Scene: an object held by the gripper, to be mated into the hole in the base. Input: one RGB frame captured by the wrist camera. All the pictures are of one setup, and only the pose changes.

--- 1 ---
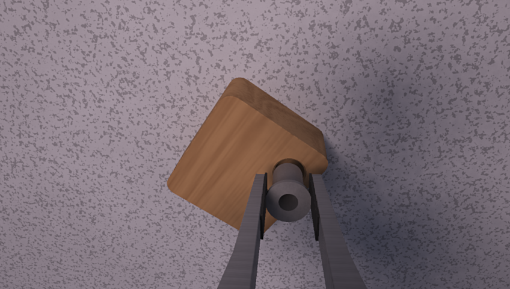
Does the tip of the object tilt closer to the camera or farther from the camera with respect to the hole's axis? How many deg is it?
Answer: Farther, 8 deg
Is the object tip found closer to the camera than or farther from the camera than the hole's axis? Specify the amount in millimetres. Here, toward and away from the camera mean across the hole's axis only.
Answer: Closer, 2.9 mm
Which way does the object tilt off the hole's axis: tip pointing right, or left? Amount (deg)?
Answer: Left, 2 deg
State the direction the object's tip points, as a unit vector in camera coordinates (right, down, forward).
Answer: [0.07, -0.36, 0.93]

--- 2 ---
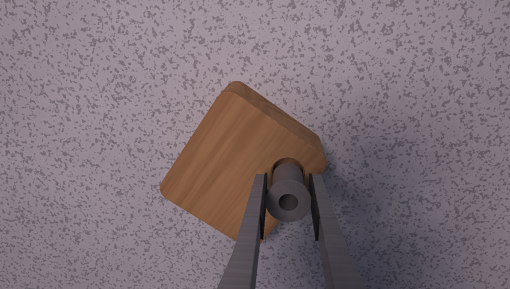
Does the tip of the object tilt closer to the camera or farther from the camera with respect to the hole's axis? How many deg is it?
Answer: 0 deg
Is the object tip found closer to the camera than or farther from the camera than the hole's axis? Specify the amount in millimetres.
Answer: 0.0 mm
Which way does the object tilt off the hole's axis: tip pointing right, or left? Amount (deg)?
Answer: 0 deg
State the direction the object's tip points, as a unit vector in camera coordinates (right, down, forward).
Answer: [0.07, -0.36, 0.93]

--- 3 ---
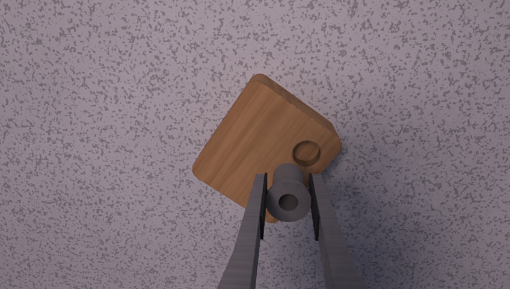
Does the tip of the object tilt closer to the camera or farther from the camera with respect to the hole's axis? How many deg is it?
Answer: 0 deg
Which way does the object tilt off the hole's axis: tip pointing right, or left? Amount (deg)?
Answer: 0 deg
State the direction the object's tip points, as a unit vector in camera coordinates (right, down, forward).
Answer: [0.07, -0.36, 0.93]
